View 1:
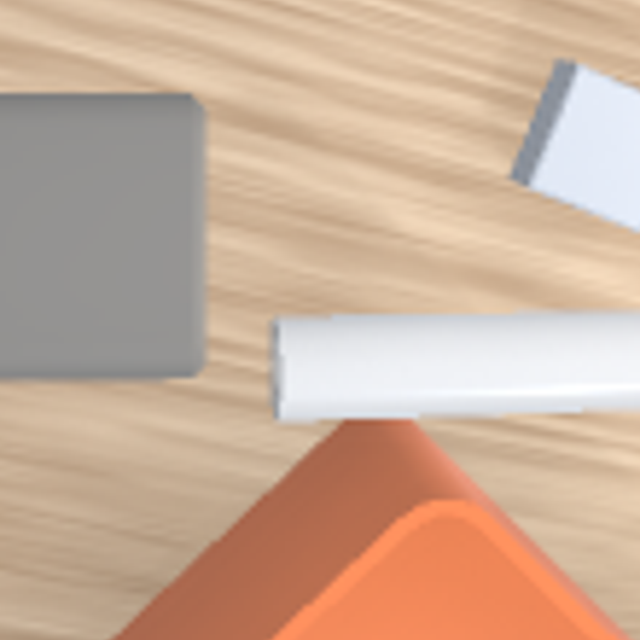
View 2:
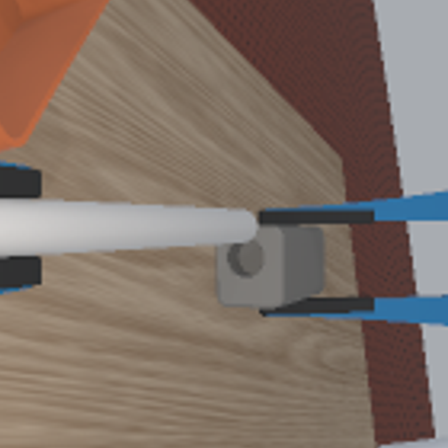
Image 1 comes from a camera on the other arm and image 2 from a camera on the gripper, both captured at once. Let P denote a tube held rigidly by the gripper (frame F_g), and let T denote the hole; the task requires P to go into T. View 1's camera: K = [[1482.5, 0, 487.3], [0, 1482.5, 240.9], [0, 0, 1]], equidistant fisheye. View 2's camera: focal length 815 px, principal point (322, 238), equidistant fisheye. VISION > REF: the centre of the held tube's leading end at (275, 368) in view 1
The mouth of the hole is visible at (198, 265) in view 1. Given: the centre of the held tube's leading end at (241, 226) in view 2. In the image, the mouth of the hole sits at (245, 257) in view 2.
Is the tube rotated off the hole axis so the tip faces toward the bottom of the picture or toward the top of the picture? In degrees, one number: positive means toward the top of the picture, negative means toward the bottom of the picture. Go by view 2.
0

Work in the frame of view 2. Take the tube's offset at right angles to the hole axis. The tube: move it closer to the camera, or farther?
Farther

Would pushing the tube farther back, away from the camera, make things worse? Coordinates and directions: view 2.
No

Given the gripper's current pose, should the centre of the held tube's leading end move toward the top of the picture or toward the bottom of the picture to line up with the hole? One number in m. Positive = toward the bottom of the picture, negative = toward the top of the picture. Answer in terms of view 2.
0.010

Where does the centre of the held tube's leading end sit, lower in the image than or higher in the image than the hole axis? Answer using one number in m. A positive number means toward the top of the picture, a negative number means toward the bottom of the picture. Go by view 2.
0.010
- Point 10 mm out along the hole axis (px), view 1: (300, 264)
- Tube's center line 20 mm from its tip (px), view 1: (475, 364)
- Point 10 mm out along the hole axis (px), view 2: (233, 259)
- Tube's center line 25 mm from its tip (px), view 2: (210, 226)
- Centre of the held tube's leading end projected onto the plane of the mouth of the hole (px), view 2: (249, 226)
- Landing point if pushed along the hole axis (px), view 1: (200, 370)
